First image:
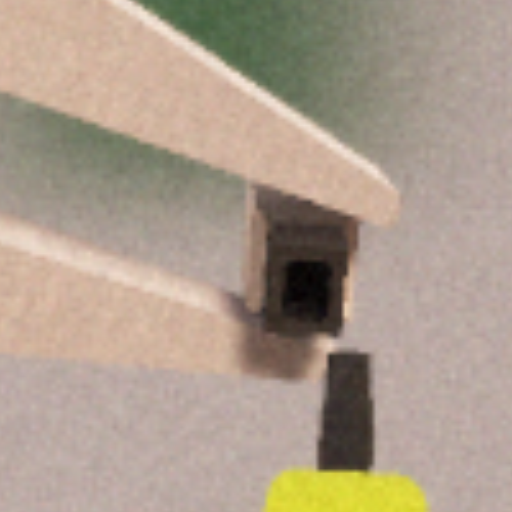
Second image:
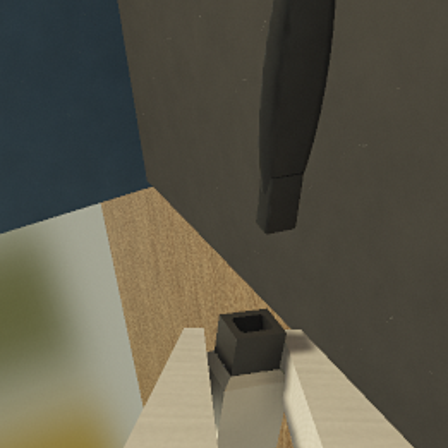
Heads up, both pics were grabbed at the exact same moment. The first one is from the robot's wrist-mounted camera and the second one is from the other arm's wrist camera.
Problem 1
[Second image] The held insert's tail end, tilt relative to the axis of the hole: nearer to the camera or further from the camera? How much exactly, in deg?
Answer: 7° nearer

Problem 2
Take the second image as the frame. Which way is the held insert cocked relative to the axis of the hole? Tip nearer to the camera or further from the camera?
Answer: further

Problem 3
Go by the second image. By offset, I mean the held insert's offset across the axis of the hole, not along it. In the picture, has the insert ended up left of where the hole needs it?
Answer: No

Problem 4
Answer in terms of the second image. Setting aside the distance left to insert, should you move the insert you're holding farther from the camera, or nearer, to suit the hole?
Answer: Nearer

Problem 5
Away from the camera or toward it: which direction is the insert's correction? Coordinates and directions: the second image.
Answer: Toward the camera.
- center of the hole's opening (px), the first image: (306, 291)
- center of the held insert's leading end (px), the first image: (348, 380)
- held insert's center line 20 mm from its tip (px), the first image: (345, 448)
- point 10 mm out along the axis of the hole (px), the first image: (312, 328)
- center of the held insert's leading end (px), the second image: (275, 225)
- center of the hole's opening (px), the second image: (252, 323)
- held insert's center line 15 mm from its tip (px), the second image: (288, 128)
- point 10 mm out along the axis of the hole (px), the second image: (262, 266)
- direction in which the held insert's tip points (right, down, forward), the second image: [0.02, 0.76, 0.65]
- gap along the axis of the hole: 1.48 cm
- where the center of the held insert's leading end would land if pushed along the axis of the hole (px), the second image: (260, 310)
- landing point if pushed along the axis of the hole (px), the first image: (337, 322)
